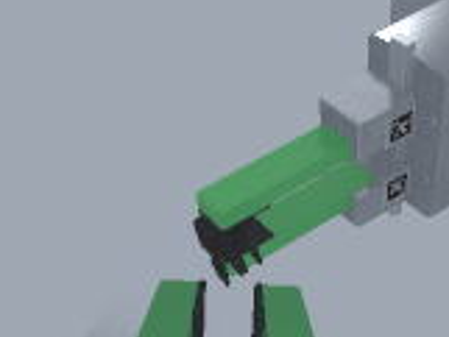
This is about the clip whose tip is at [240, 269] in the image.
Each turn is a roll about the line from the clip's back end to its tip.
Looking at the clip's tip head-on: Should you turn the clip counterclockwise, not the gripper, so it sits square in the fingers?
No
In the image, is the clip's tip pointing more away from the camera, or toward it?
Toward
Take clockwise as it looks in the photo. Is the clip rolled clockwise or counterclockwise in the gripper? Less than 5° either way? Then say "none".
Counterclockwise
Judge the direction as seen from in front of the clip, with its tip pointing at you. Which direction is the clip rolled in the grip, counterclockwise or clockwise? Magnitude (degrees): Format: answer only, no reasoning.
Counterclockwise, 23°
